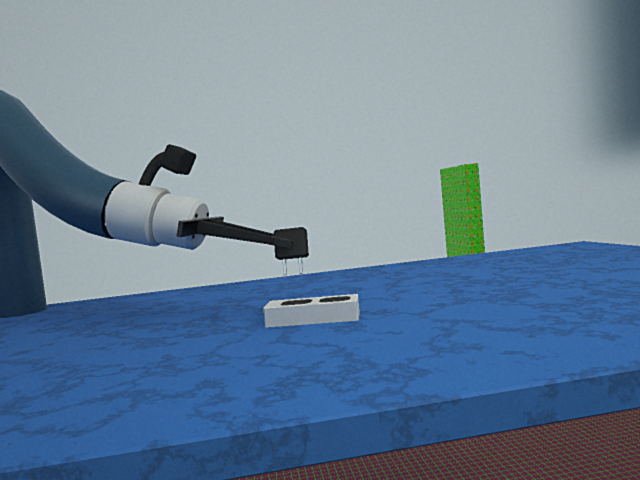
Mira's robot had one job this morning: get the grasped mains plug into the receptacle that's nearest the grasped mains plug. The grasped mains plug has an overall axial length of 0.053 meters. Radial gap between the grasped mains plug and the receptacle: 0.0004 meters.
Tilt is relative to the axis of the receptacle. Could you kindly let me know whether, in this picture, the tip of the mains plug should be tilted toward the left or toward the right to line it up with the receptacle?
The tip should be tilted toward the right.
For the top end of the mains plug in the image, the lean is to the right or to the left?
right
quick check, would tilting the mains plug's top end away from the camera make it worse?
yes
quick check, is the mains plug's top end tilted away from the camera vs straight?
yes
